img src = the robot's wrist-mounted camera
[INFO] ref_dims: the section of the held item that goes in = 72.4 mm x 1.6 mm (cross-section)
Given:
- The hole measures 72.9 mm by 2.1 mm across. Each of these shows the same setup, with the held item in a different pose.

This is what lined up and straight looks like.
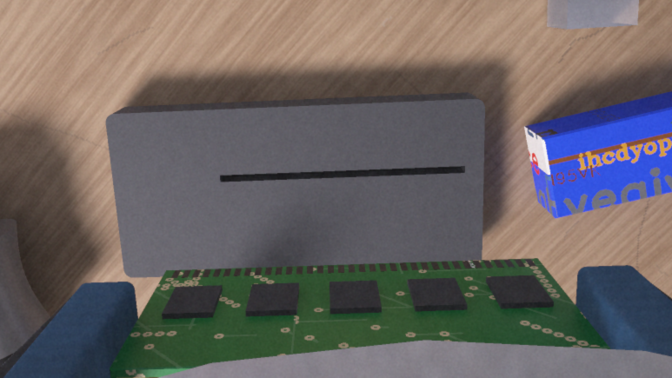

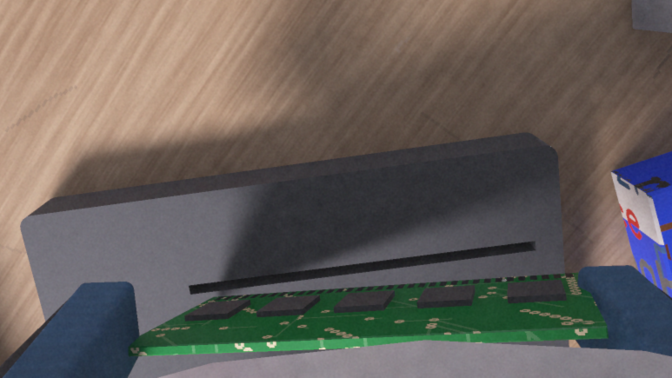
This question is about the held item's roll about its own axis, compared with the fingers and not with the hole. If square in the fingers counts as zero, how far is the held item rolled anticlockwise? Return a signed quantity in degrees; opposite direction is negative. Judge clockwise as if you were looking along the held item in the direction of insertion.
5
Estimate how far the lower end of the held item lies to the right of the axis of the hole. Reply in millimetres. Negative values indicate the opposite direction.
4
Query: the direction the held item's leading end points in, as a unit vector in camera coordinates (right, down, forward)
[0.30, -0.03, 0.95]
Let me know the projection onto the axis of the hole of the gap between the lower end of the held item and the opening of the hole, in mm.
10 mm

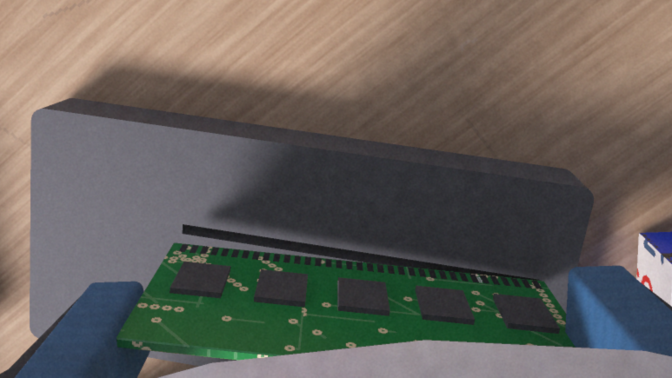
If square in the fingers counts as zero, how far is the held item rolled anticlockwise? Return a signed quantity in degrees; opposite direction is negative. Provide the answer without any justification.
-8
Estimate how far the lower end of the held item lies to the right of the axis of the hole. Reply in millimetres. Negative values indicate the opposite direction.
0
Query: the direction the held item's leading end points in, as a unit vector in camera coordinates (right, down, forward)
[0.04, -0.27, 0.96]
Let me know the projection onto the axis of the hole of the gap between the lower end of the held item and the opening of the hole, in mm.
4 mm

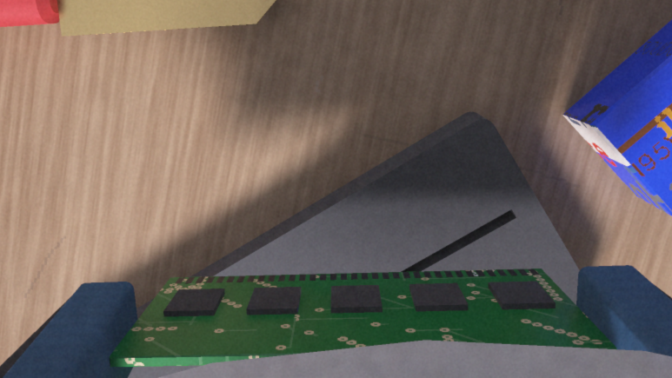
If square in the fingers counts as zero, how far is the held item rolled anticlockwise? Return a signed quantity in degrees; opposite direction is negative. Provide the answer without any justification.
0
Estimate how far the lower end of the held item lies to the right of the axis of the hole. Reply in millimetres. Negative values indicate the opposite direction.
-2
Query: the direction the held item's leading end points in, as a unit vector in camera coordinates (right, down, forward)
[0.05, -0.15, 0.99]
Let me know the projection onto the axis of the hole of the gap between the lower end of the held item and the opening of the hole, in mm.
11 mm

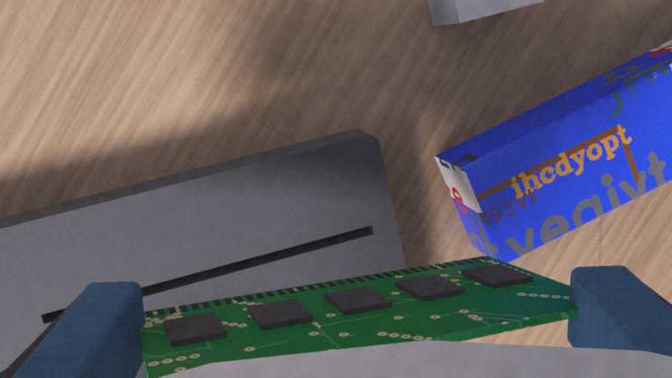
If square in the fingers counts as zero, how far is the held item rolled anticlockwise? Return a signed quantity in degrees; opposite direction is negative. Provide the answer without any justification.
2
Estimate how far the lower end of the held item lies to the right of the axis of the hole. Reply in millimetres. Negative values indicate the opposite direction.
22
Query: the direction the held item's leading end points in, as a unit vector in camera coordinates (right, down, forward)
[-0.32, -0.07, 0.95]
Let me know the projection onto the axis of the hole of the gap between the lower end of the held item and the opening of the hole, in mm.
17 mm

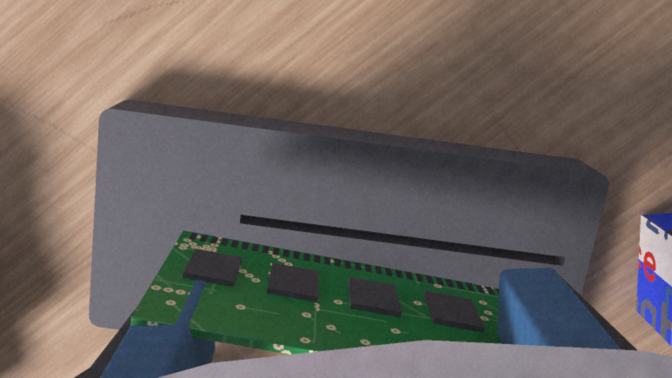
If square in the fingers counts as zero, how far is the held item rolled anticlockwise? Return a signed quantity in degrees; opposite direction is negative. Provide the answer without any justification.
-13
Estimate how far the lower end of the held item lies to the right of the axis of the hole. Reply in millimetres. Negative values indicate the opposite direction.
-9
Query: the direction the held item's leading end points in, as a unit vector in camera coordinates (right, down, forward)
[0.02, -0.24, 0.97]
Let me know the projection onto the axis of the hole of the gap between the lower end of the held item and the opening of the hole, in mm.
18 mm

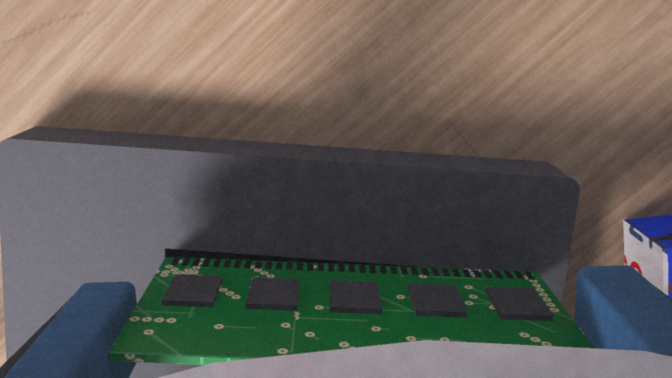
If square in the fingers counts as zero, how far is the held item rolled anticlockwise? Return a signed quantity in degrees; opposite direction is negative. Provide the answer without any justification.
-4
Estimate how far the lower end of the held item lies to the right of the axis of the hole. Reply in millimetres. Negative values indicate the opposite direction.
0
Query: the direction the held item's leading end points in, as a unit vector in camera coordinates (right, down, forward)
[0.02, -0.24, 0.97]
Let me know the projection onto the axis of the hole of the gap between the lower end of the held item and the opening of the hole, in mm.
0 mm

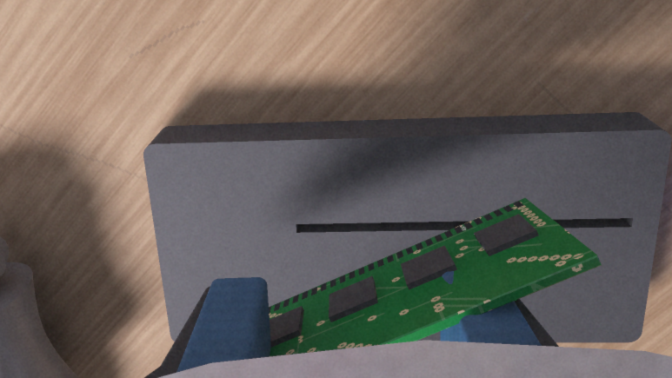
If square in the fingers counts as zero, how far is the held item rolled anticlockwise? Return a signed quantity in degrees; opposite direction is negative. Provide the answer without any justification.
22
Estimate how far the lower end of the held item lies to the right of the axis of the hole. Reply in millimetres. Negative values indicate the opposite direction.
-24
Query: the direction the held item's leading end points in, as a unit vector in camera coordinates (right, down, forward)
[0.04, -0.17, 0.99]
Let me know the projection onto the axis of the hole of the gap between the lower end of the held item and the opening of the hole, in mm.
19 mm
